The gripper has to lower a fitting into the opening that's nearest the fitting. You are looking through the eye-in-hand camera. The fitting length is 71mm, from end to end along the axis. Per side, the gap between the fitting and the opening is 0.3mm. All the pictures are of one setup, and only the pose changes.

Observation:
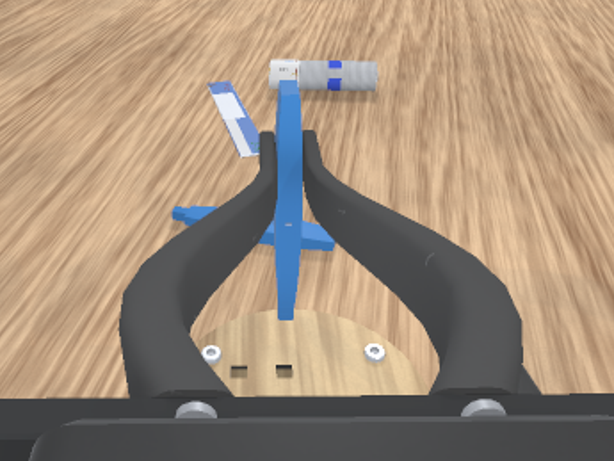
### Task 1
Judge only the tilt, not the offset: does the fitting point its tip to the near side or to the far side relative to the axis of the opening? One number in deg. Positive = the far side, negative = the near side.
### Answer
0
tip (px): [285, 315]

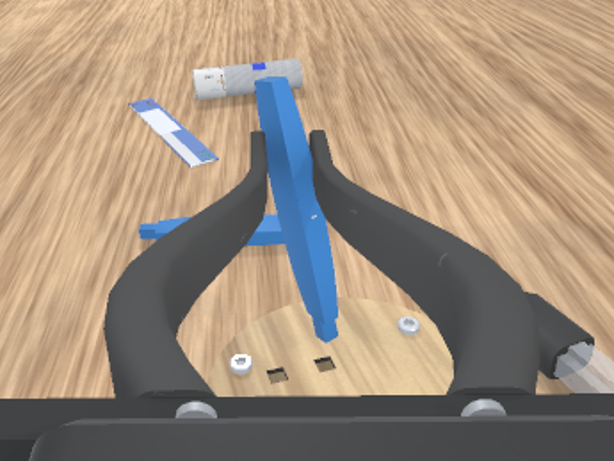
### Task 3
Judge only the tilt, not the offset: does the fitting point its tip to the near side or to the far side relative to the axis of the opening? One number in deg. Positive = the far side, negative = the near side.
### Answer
-10
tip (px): [327, 337]

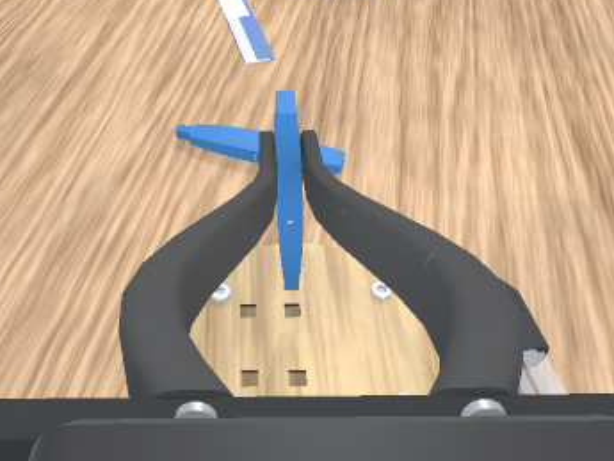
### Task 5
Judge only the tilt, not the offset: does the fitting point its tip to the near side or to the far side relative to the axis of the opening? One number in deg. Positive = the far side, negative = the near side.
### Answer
1
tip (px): [291, 285]

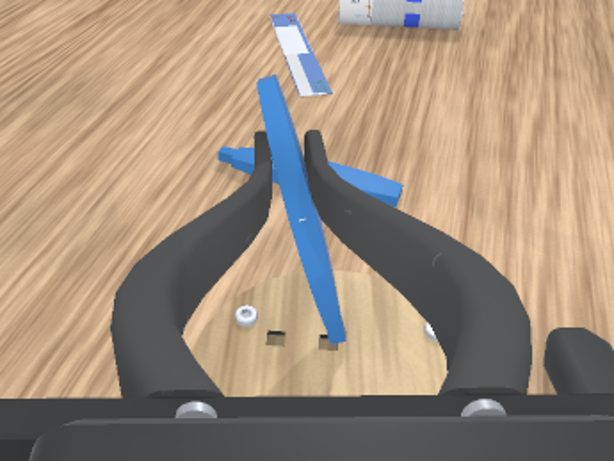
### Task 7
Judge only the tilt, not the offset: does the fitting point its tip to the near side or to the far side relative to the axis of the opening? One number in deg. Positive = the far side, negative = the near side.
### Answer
-19
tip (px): [338, 339]

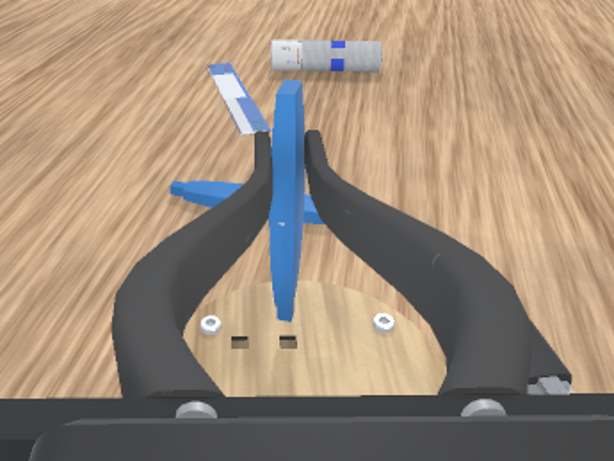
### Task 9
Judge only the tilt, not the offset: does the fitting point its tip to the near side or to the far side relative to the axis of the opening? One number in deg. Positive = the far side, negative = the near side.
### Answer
0
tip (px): [285, 316]

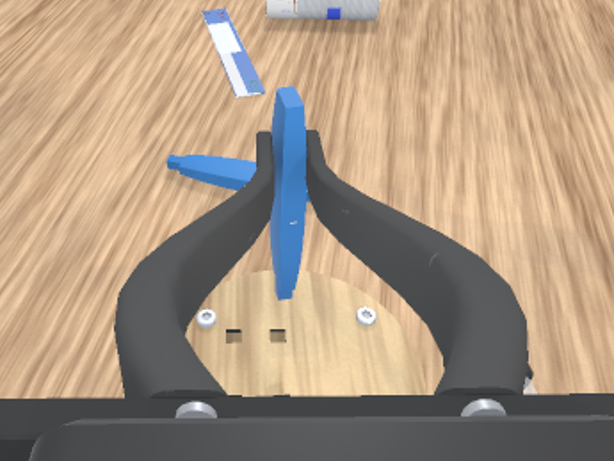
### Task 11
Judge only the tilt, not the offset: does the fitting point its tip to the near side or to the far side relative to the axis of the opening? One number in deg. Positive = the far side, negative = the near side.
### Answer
0
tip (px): [283, 294]

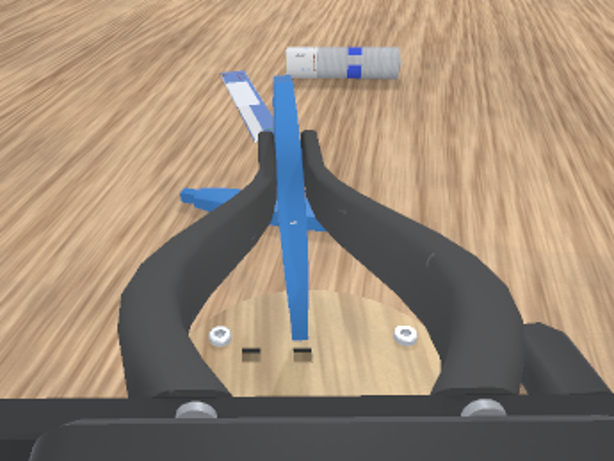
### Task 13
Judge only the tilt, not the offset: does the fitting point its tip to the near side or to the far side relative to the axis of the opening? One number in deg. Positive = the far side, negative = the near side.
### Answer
-9
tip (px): [299, 336]

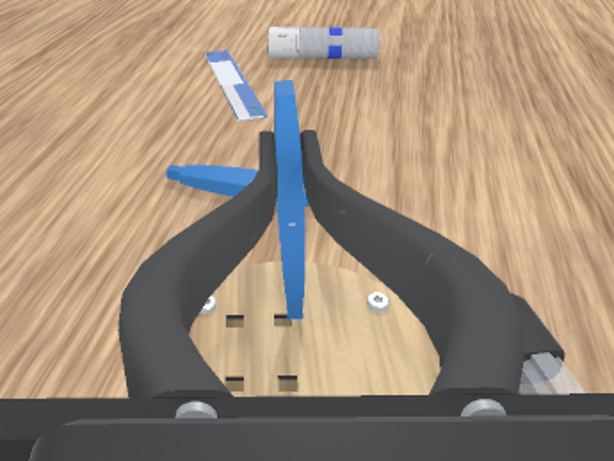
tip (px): [294, 314]
